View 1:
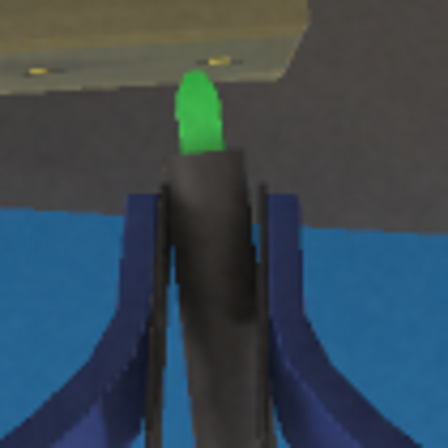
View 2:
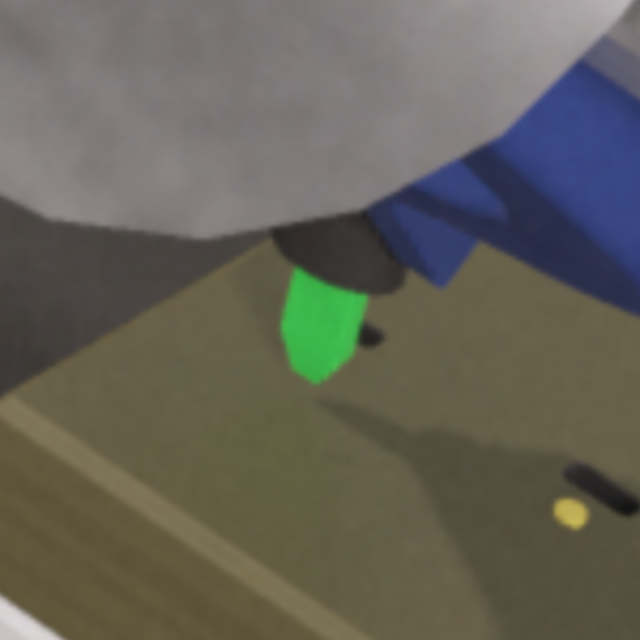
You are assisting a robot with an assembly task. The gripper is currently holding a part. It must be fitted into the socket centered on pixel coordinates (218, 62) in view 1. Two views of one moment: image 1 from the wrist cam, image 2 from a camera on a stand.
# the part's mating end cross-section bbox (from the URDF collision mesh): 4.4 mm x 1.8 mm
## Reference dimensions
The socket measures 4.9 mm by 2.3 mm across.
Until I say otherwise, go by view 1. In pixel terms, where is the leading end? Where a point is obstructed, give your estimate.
[194, 72]
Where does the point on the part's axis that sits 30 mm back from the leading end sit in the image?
[225, 355]
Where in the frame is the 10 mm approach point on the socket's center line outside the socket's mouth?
[223, 151]
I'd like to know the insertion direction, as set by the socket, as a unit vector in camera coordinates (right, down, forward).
[-0.05, -1.00, -0.01]
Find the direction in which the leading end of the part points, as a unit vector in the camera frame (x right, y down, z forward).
[-0.11, -0.99, 0.02]
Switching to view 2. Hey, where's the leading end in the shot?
[308, 373]
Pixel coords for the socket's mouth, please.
[346, 321]
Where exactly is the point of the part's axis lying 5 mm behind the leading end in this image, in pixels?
[325, 305]
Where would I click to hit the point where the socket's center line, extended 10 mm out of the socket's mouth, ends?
[391, 189]
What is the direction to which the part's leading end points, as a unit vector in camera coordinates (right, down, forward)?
[-0.23, 0.71, 0.66]
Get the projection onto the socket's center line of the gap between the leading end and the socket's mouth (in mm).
2 mm
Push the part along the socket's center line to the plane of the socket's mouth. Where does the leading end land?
[300, 395]
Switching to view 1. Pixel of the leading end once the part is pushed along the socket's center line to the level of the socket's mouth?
[193, 56]
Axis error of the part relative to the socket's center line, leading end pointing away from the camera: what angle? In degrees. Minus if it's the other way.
2
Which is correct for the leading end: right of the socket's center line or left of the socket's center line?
Left
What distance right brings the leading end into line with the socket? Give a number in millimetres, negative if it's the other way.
3
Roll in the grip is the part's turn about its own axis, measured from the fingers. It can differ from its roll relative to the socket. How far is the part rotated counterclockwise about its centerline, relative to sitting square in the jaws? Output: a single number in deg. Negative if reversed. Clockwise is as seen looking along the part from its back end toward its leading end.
-4
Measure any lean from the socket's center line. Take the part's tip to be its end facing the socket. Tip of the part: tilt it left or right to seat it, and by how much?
Right by 3°
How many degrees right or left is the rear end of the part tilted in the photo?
3° right.
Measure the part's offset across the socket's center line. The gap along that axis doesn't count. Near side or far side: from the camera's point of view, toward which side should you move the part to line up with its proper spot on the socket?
Far side
